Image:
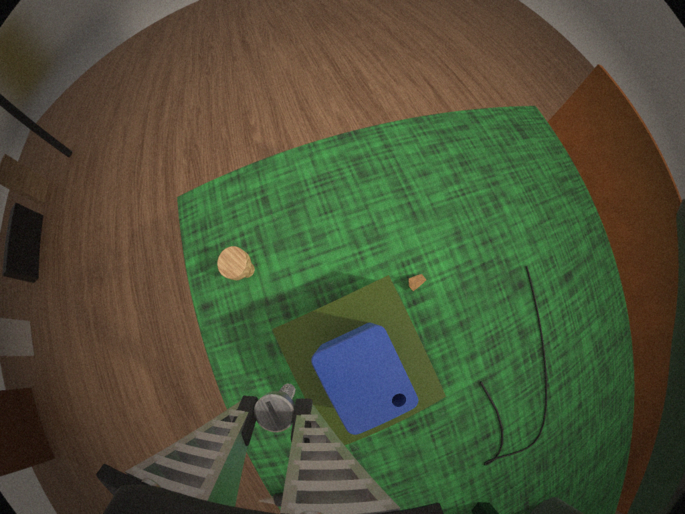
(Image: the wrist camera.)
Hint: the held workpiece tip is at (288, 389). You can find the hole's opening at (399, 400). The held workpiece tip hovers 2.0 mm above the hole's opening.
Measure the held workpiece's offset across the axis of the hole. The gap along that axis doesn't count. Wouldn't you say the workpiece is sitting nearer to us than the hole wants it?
Yes
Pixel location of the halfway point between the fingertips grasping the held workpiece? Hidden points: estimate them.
(277, 403)
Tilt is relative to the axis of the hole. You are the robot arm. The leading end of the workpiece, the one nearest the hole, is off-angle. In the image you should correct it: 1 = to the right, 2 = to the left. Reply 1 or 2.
1
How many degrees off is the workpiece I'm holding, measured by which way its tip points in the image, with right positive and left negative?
-6.4°
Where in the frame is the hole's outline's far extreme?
(398, 406)
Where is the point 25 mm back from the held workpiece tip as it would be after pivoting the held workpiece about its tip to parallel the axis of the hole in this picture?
(278, 403)
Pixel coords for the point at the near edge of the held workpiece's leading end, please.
(288, 383)
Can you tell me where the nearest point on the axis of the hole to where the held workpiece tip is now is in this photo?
(399, 401)
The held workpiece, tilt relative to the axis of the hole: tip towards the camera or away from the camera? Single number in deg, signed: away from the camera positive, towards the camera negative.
7.5
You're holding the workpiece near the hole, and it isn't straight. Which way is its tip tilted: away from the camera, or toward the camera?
away
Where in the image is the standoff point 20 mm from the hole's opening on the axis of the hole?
(406, 412)
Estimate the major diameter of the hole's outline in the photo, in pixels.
15
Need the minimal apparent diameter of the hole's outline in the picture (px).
13
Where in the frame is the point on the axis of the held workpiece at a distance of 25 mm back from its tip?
(283, 398)
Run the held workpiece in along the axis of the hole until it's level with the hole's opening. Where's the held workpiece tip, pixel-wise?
(289, 388)
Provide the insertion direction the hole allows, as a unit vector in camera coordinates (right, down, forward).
[0.01, 0.21, 0.98]
